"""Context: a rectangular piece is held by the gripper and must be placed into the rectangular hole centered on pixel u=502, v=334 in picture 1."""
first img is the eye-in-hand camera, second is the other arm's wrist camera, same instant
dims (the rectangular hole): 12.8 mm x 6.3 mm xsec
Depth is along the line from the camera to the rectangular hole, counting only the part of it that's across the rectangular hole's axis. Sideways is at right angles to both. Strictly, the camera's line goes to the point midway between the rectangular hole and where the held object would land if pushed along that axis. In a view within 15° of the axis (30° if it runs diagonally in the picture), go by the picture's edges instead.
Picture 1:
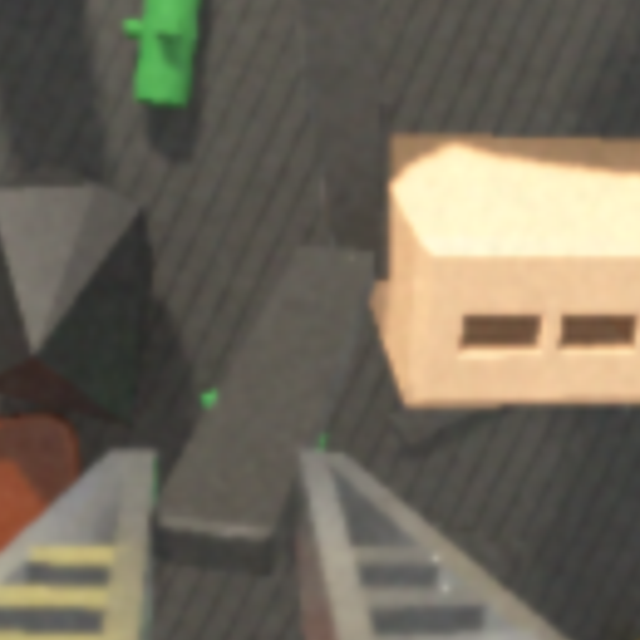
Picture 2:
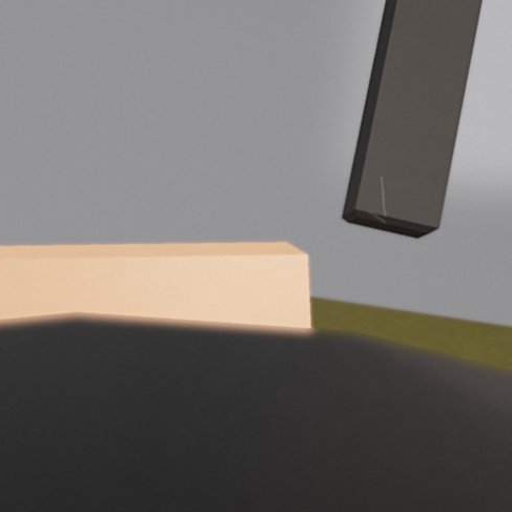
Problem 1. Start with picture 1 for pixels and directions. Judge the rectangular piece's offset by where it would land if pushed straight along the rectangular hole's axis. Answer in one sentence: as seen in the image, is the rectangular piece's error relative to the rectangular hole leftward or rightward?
Its error is leftward.

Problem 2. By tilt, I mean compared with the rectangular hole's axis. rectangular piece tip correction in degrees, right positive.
-12.4

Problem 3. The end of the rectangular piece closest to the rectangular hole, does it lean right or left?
It leans right.

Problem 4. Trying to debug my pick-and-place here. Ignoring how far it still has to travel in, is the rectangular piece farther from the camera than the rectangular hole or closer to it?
Closer

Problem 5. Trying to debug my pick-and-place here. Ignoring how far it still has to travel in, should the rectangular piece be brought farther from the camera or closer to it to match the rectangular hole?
Farther

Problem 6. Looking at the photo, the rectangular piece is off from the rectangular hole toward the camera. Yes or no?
Yes
